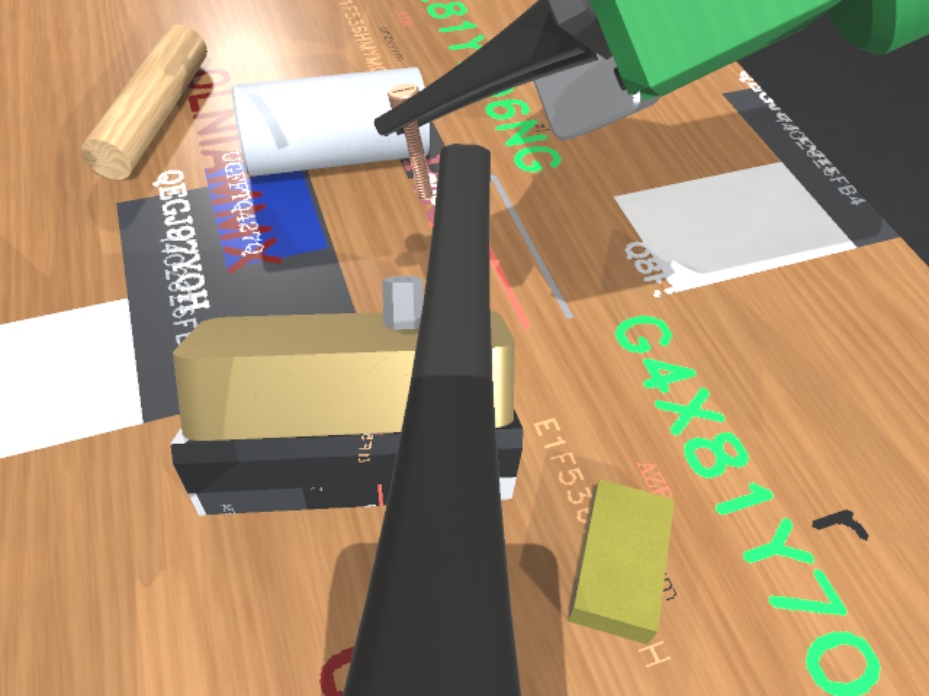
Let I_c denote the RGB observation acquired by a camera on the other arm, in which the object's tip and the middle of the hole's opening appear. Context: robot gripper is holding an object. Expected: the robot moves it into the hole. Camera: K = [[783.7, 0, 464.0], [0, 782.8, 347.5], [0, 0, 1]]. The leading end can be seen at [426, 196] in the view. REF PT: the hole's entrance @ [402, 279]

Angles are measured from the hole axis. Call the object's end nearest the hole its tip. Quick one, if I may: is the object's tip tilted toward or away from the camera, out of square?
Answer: Away

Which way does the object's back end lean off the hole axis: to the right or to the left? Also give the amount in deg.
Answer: left, 10 degrees

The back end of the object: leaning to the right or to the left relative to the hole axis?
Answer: left

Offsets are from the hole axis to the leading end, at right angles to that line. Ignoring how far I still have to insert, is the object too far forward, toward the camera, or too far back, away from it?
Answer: It's too far back.

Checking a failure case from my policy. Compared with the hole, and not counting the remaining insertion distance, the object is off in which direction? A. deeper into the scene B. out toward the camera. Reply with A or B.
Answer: A
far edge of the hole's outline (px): [402, 277]
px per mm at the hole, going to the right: 3.7
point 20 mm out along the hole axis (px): [400, 204]
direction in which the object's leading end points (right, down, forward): [0.15, 0.71, 0.69]
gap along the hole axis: 21.5 mm
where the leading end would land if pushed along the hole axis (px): [428, 276]
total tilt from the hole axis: 29 degrees
